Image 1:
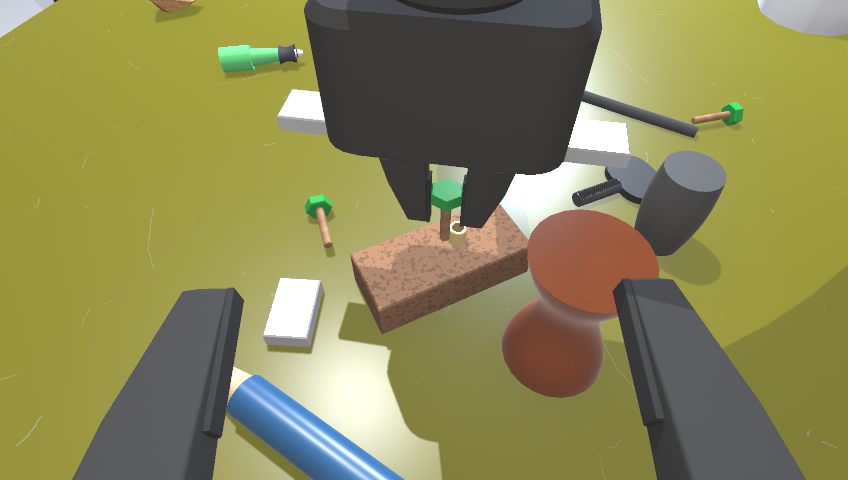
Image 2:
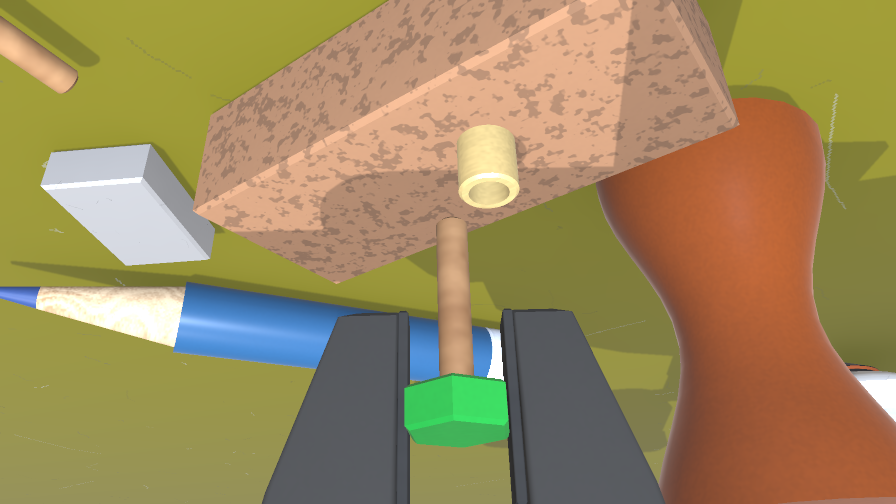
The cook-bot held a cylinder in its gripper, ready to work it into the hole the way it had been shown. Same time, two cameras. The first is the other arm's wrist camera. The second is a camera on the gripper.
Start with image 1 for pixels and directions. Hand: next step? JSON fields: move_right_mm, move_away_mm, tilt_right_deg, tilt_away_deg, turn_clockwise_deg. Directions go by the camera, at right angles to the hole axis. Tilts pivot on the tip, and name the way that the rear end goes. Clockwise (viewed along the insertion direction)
{"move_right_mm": 5.4, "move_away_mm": 6.3, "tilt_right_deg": 0, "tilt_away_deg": 0, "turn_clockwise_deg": 0}
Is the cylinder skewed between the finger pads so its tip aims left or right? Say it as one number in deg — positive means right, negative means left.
0
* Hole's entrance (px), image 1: (457, 227)
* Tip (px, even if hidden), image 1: (444, 237)
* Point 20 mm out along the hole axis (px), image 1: (460, 194)
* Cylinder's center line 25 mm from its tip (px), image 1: (446, 196)
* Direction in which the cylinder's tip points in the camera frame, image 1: [0.00, 0.62, 0.78]
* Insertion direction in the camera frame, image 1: [0.00, 0.62, 0.78]
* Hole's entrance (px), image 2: (489, 193)
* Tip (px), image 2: (451, 223)
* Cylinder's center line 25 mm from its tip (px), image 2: (457, 402)
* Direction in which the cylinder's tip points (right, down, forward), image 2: [-0.03, -0.87, 0.49]
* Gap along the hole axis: 0.2 mm
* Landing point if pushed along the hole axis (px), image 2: (451, 222)
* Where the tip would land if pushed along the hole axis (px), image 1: (444, 238)
